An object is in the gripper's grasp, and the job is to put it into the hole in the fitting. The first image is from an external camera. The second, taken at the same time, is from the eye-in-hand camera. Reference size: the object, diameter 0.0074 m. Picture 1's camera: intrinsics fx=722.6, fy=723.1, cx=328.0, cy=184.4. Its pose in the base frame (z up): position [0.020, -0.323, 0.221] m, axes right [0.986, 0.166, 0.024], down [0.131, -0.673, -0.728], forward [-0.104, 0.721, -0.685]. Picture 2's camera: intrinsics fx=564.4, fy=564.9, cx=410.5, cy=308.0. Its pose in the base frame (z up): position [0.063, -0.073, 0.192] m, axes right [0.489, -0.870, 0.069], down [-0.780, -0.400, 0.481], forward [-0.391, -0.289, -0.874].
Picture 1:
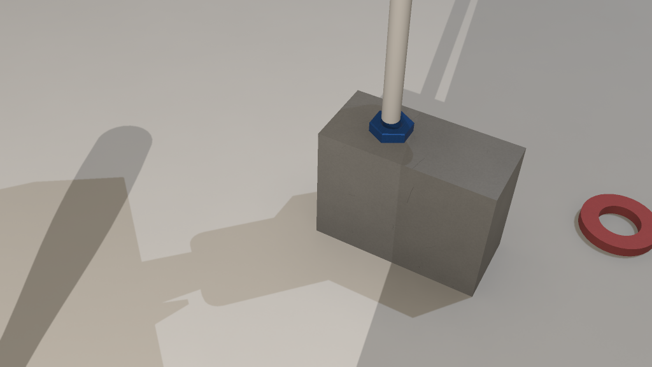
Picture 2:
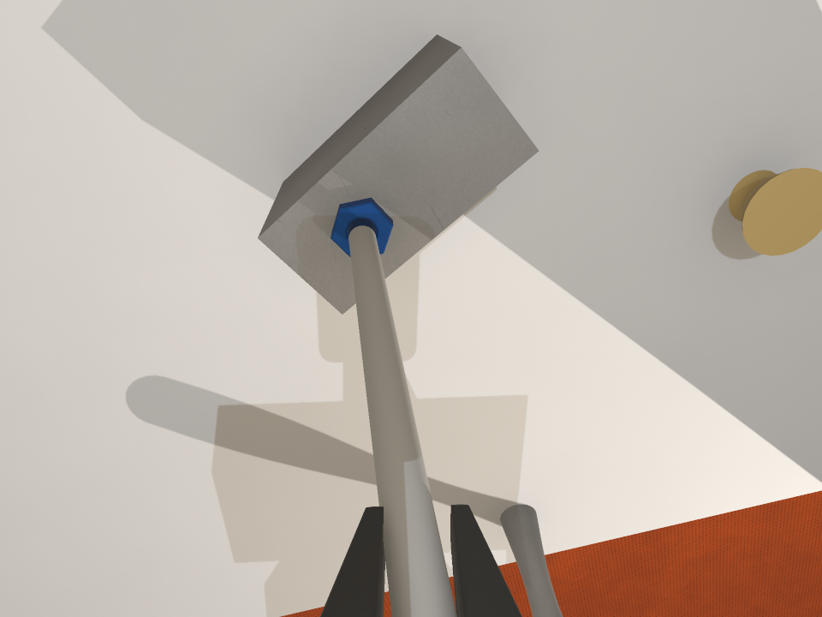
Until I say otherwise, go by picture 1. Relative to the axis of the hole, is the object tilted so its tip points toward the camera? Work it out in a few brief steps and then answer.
If it were straight, the object would be seen about 52° from end-on
It's seen about 47° from end-on
Its back end leans 52 - 47 = 5° toward the camera, so its tip points away from the camera
Answer: No
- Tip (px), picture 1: (390,117)
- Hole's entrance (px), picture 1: (392,121)
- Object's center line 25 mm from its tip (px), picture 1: (395,66)
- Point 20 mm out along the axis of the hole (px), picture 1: (396,79)
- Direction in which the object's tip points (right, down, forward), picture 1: [0.00, 0.67, 0.75]
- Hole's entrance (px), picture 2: (361,232)
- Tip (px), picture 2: (362,238)
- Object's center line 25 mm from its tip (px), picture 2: (369,283)
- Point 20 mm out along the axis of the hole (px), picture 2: (361,262)
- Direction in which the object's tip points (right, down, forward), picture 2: [-0.14, -0.52, 0.84]
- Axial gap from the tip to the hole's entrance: 2.5 mm
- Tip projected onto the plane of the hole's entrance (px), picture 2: (362,234)
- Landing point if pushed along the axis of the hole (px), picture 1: (390,122)
